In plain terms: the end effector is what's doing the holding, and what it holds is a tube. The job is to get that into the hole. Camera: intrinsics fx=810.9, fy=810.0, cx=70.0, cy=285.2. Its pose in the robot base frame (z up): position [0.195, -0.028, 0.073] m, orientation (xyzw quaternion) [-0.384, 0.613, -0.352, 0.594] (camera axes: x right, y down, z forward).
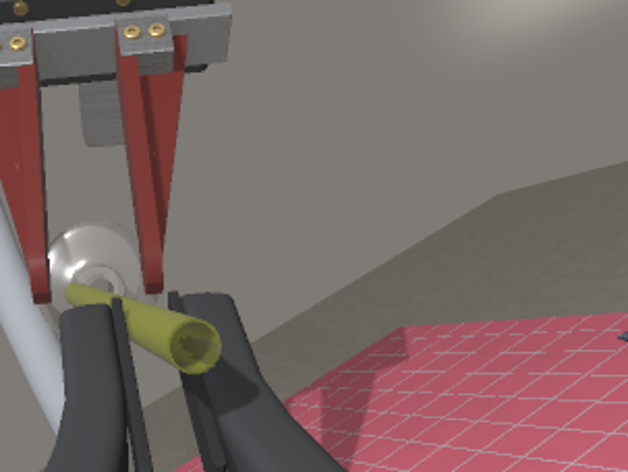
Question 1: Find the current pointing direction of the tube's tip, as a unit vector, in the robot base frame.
[0.99, 0.10, 0.03]
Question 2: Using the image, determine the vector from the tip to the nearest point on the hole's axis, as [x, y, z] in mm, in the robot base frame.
[0.0, -6.0, -2.6]
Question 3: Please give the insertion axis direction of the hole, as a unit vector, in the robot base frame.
[1.00, 0.00, 0.00]
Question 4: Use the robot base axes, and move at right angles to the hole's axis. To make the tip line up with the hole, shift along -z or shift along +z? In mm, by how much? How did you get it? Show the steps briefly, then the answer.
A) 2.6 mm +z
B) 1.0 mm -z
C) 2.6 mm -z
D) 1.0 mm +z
Move right ≈ 6.5 mm, along [0.00, -0.89, -0.46]
Move down in the image ≈ -0.4 mm, along [0.00, 0.46, -0.89]
z: 6.5 × -0.46 + -0.4 × -0.89 = -2.6 mm
Answer: C
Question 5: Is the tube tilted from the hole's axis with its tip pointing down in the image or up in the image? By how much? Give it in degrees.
1 deg down
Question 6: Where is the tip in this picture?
(76, 294)
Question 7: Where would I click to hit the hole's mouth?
(101, 291)
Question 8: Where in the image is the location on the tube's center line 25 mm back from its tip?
(88, 299)
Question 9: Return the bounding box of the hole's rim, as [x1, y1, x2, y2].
[88, 278, 114, 304]
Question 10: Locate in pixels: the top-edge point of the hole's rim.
(101, 278)
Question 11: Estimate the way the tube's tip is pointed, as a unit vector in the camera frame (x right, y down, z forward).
[-0.10, -0.04, 0.99]
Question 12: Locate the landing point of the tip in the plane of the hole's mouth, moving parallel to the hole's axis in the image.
(76, 292)
